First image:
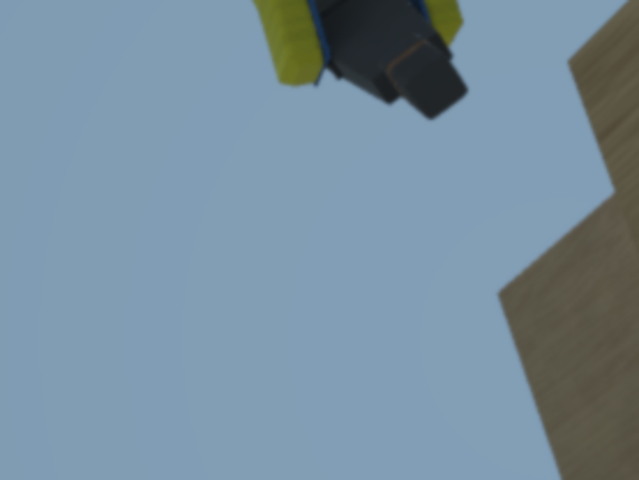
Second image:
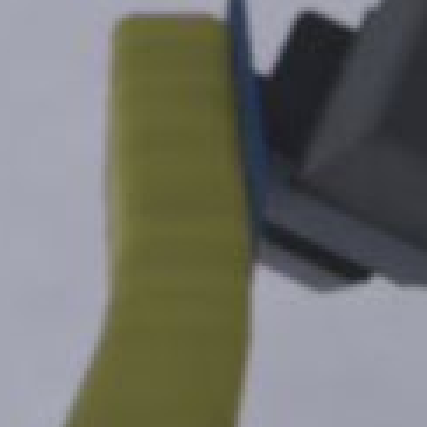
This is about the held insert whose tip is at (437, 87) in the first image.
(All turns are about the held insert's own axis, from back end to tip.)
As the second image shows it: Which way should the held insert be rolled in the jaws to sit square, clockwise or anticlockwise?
anticlockwise
